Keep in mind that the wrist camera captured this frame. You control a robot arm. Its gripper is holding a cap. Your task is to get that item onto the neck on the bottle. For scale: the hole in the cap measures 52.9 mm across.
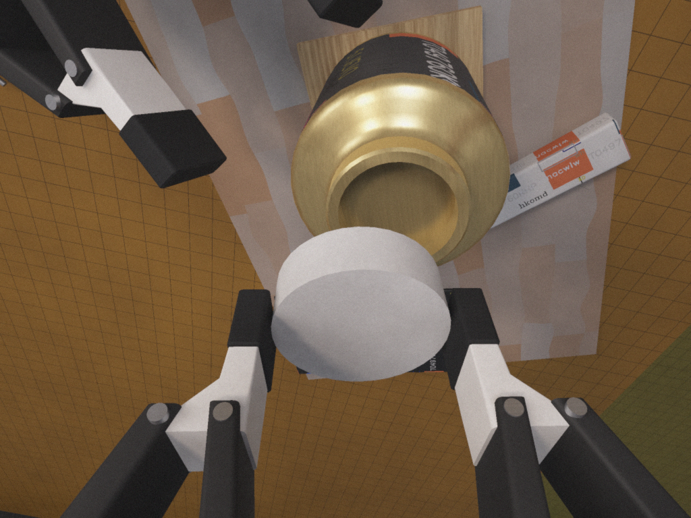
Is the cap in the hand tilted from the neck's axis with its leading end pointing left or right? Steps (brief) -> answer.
Leading end at (358, 289)
10 mm back along its center line: (359, 311)
If it were straight, that would be at (356, 309)
The difference has a component of 3.5 px right
At about 3.04 px/mm, that's 3.5 / 3.04 = 1.2 mm
Its back end leans asin(1.2 / 10) = 7° that way, so its leading end points left
=> left
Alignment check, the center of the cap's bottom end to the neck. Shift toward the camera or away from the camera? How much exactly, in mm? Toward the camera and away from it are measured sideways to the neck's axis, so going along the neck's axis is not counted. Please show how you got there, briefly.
Leading end at (358, 289), neck at (397, 217)
Gap along the axis ≈ 20.2 mm
Pushed straight on, it lands at (362, 254)
Its miss has a component of 39.2 px away from the camera
Scale that way ≈ 2.23 px/mm
Offset = 39.2 / 2.23 = 17.6 mm
=> toward, 17.6 mm
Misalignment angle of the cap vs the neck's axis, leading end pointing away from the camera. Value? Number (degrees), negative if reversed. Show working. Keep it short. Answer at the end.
Leading end at (358, 289)
10 mm back along its center line: (359, 311)
If it were straight, that would be at (356, 309)
The difference has a component of 2.1 px away from the camera
At about 2.2 px/mm, that's 2.1 / 2.2 = 1.0 mm
Its back end leans asin(1.0 / 10) = 6° that way, so its leading end points toward the camera
=> -6
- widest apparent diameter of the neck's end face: 141 px
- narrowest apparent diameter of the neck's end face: 120 px
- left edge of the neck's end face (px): (328, 213)
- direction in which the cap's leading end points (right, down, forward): [-0.02, -0.67, 0.74]
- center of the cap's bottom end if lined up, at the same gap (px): (397, 250)
